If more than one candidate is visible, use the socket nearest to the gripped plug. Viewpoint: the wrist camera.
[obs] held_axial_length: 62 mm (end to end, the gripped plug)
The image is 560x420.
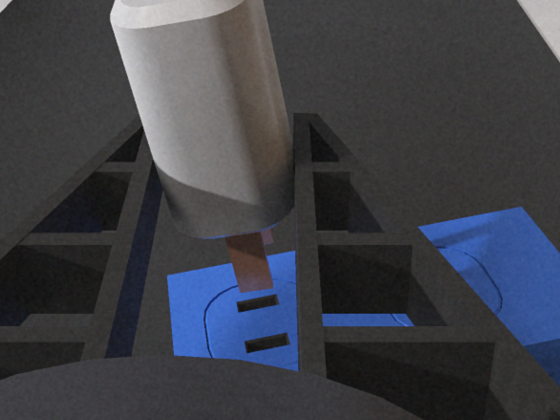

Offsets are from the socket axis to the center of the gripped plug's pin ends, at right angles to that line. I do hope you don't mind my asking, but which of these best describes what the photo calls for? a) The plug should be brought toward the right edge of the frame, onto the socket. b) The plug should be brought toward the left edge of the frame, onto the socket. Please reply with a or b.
b
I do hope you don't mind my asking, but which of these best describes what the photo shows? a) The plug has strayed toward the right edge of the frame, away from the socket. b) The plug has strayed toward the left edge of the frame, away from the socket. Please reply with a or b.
a
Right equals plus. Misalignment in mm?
0.8 mm
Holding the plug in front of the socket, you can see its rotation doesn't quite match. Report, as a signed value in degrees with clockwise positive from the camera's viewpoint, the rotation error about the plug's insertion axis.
+10 degrees
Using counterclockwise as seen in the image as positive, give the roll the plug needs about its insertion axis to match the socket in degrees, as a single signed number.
10
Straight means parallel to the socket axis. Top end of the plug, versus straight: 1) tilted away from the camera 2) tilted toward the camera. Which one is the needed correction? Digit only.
1
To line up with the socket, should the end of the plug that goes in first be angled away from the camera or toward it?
toward
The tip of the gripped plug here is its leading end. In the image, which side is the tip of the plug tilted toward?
Right
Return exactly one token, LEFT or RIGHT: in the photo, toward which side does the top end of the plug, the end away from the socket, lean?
LEFT
